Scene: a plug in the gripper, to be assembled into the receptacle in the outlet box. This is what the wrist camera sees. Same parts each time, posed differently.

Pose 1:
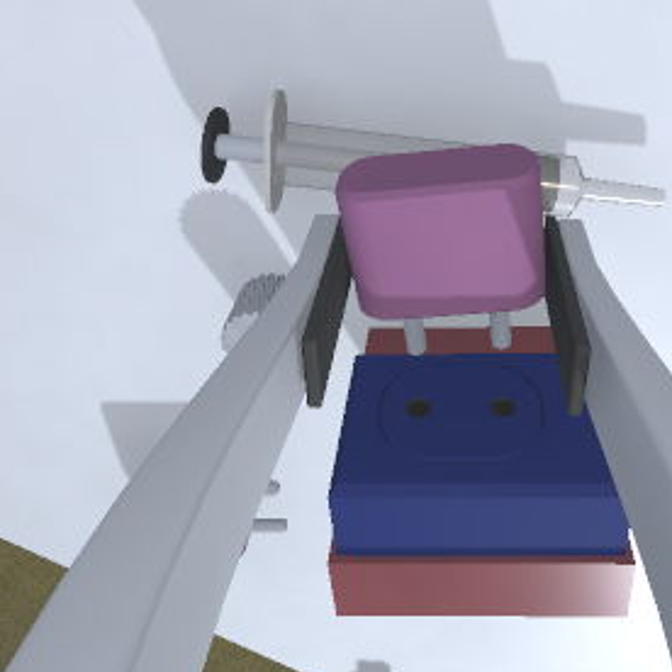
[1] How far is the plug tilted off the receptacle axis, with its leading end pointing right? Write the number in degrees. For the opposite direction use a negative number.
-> 5
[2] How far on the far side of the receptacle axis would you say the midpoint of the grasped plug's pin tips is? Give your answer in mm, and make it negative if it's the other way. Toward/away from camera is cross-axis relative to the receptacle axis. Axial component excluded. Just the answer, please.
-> 7.3
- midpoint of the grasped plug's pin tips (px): [459, 347]
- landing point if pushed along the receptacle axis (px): [460, 384]
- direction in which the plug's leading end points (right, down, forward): [0.12, 0.87, 0.48]
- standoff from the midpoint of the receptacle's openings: 11.1 mm

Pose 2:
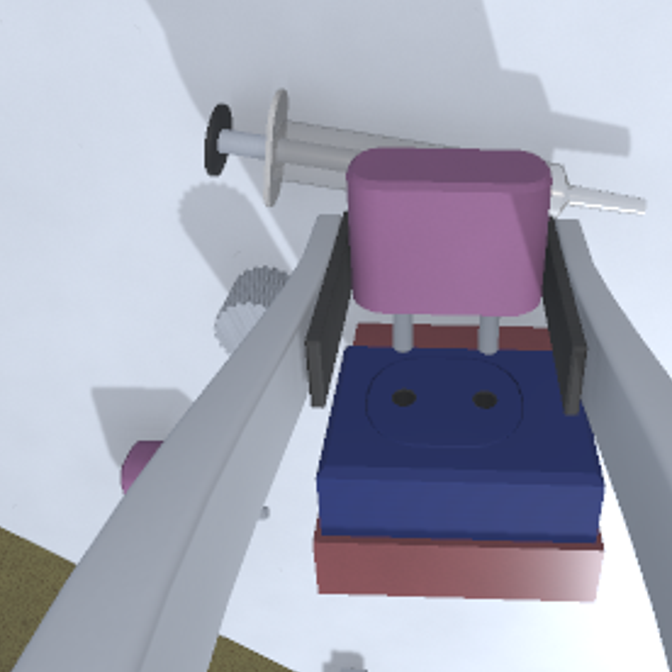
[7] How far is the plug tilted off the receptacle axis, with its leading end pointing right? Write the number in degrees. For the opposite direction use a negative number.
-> 0
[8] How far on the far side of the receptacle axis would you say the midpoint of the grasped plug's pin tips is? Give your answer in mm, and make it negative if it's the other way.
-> 0.0
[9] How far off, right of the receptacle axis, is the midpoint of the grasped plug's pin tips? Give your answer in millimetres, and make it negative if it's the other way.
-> 0.0
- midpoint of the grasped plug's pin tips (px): [445, 348]
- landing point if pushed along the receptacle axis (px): [444, 398]
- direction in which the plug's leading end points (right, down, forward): [-0.01, 0.89, 0.46]
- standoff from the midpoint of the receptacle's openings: 14.9 mm

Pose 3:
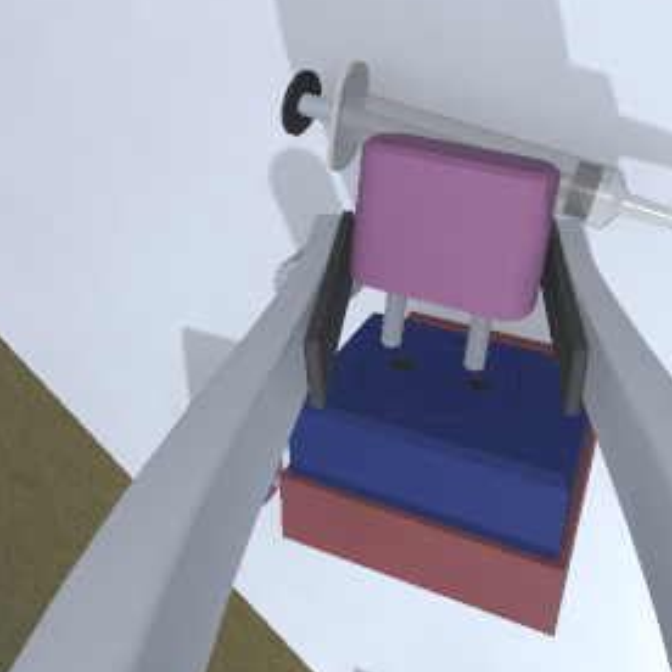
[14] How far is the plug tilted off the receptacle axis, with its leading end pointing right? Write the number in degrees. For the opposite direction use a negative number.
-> -5
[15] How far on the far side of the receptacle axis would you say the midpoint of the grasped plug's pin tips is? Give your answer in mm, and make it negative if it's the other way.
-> -5.6
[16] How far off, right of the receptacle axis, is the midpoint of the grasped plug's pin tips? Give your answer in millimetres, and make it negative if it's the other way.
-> -2.1
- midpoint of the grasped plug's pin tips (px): [431, 355]
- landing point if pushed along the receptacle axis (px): [429, 387]
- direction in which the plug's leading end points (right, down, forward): [-0.14, 0.96, 0.26]
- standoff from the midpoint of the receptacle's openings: 8.5 mm

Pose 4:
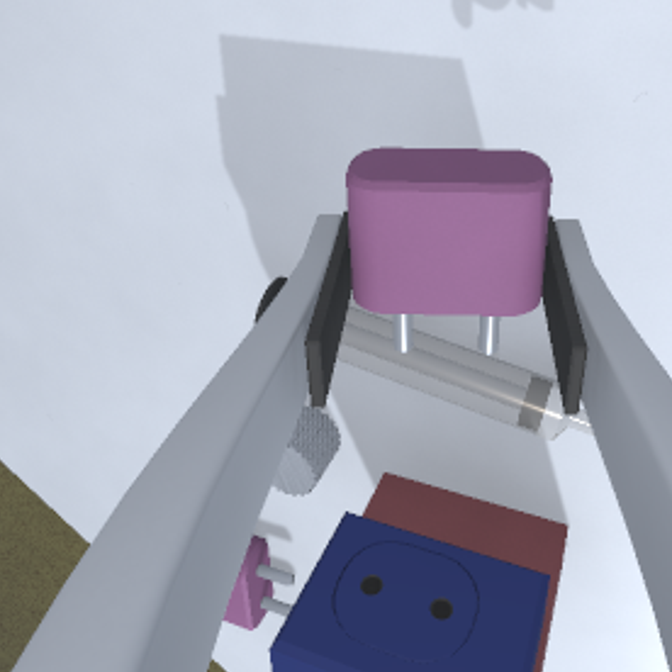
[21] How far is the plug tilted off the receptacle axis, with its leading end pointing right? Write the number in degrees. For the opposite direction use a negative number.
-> 1
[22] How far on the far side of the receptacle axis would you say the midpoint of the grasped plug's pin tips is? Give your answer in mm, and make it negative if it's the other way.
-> 9.7
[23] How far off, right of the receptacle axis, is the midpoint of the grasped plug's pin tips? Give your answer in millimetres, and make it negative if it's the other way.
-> 7.9
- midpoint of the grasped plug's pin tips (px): [445, 348]
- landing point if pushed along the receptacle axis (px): [437, 563]
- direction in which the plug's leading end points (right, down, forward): [-0.01, 0.89, 0.46]
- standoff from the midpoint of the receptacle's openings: 70.2 mm

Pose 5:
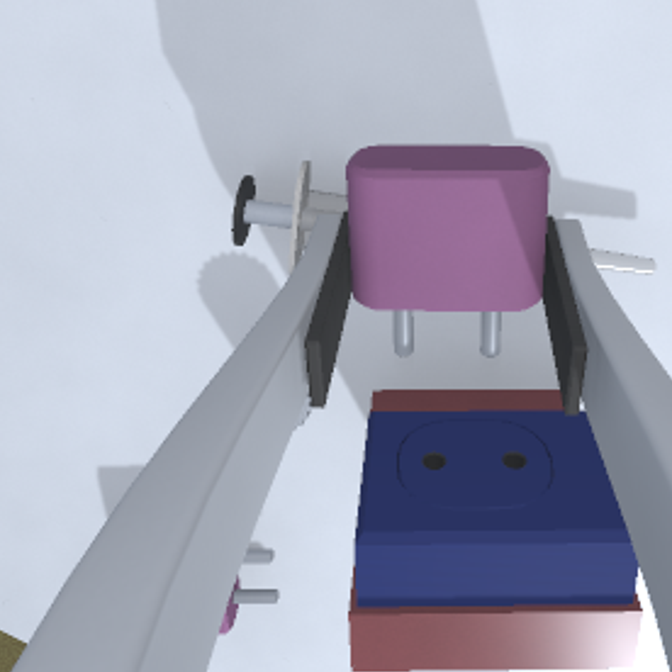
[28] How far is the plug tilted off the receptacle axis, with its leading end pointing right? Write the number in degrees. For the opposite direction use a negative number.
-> 1
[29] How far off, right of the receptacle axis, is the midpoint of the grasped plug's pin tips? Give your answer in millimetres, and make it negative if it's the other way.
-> -6.9
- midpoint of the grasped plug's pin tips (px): [446, 352]
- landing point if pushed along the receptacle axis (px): [445, 460]
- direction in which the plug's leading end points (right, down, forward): [0.00, 0.93, 0.37]
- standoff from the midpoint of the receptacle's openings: 29.9 mm

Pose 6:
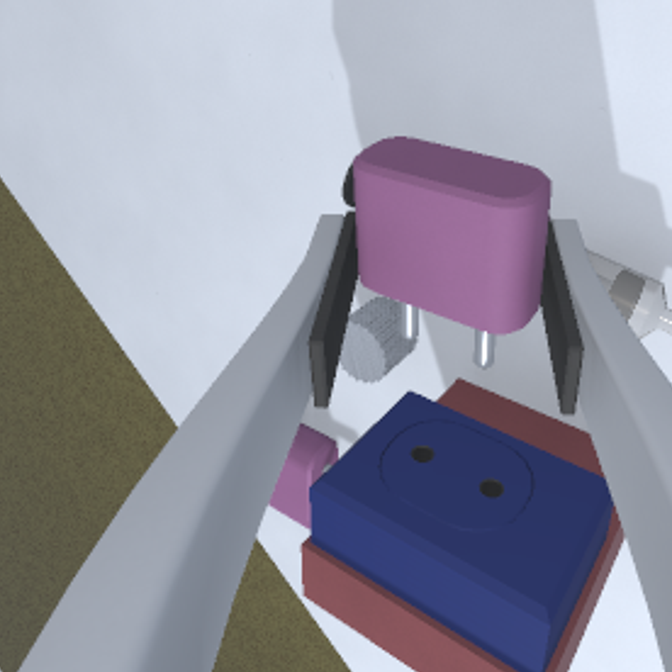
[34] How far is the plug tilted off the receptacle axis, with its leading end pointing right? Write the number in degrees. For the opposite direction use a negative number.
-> 2
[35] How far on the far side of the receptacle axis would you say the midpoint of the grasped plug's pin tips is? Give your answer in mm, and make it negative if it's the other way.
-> 3.3
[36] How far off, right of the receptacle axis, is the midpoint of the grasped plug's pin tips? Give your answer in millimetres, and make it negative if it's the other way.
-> -4.5
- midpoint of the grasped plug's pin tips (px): [445, 348]
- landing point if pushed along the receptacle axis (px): [438, 458]
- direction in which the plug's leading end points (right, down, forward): [-0.01, 0.89, 0.46]
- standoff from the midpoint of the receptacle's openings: 32.3 mm

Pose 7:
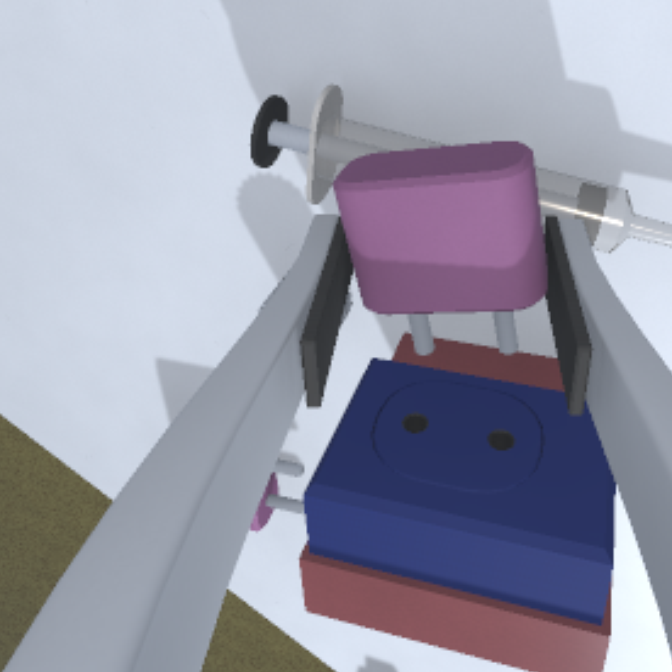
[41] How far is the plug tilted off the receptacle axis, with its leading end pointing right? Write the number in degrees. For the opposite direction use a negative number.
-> 11
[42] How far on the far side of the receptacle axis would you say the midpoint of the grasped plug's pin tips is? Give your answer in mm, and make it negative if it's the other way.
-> 11.2
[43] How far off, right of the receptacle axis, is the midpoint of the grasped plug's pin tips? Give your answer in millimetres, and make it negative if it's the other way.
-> 1.3
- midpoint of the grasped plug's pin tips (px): [466, 350]
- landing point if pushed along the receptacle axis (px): [464, 394]
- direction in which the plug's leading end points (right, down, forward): [0.17, 0.90, 0.39]
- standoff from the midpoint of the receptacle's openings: 13.0 mm
